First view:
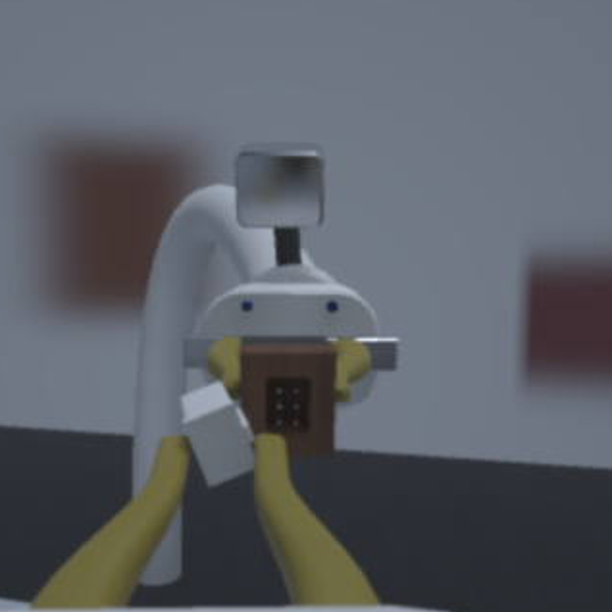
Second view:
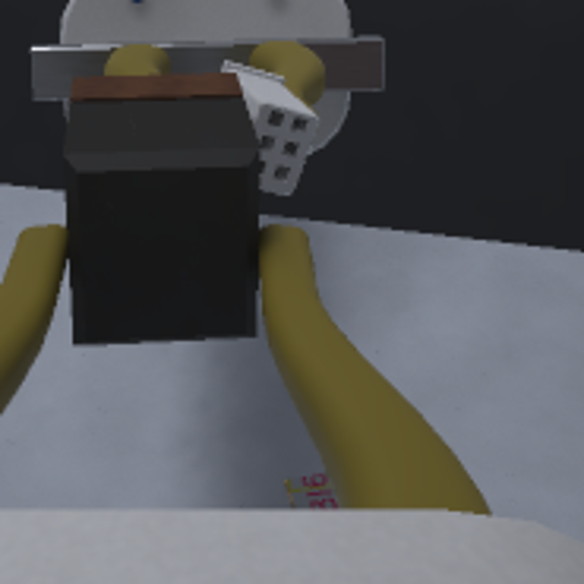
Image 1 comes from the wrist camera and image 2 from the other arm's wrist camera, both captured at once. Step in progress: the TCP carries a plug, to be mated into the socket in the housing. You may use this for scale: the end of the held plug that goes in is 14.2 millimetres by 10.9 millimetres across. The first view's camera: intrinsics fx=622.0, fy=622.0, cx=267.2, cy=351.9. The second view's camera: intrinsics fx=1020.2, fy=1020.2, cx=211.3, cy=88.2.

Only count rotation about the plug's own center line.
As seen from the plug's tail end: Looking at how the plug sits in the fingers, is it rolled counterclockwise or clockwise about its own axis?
Counterclockwise
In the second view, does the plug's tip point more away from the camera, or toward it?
Toward
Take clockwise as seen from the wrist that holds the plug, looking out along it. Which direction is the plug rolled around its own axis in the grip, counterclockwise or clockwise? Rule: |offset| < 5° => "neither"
Counterclockwise
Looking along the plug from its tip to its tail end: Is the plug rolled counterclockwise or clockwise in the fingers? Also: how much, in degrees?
Clockwise, 20.0°
